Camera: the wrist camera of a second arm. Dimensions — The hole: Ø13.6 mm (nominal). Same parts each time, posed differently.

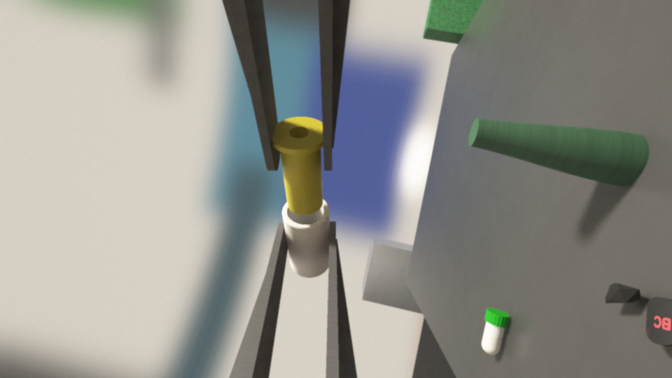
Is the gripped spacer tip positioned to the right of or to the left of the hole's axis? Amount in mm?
0.0 mm

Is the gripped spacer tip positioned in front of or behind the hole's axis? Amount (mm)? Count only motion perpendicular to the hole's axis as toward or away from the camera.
0.0 mm

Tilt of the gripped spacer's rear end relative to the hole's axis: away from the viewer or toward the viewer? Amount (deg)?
0.0 deg

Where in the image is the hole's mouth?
(306, 210)

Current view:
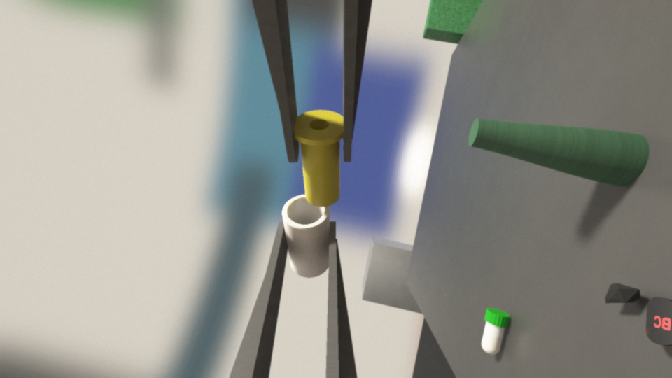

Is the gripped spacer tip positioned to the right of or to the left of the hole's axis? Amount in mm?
6.9 mm right

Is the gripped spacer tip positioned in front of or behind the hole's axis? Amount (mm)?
3.5 mm behind

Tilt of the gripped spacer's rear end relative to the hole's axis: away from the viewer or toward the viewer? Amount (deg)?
0.6 deg away

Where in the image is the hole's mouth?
(306, 210)

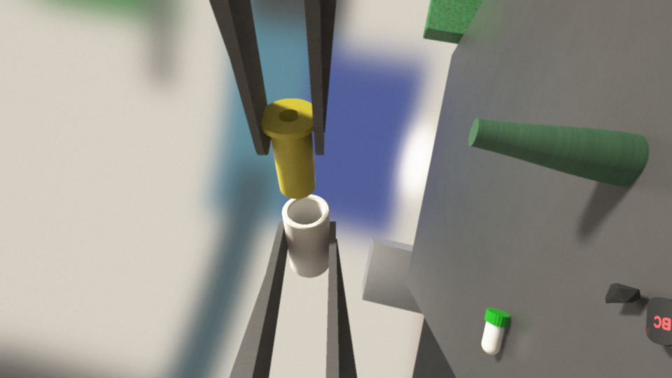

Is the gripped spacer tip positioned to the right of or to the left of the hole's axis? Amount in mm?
2.1 mm left

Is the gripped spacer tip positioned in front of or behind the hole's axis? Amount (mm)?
3.2 mm behind

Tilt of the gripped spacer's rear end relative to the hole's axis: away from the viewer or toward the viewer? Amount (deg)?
4.6 deg toward

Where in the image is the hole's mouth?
(306, 210)

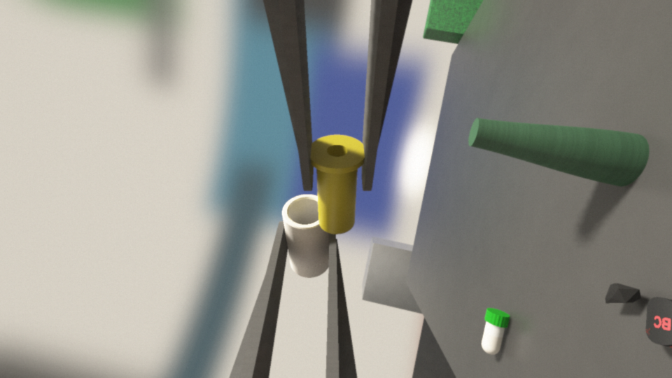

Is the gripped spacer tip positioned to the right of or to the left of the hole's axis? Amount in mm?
11.4 mm right

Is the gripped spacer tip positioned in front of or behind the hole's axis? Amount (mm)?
7.2 mm in front

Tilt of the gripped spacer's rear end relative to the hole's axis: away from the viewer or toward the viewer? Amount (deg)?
2.2 deg away

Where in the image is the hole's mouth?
(306, 210)

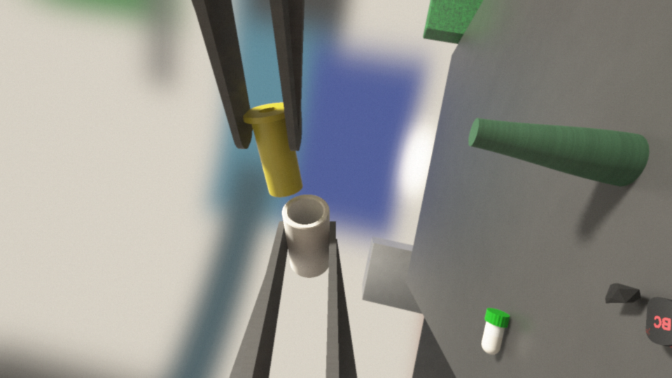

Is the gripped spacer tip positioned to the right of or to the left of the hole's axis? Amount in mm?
6.7 mm left

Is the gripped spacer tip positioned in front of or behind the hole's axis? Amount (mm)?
8.4 mm behind

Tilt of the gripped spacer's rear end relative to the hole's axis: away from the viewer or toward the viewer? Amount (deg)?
16.6 deg away

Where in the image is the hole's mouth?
(306, 210)

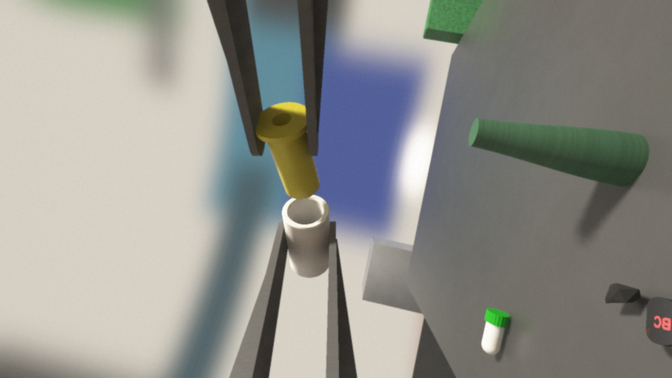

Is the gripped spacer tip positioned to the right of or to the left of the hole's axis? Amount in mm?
0.4 mm left

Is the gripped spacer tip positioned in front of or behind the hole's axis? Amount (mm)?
5.4 mm behind

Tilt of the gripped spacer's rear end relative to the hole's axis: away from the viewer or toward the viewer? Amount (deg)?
4.1 deg toward

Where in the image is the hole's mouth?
(306, 210)
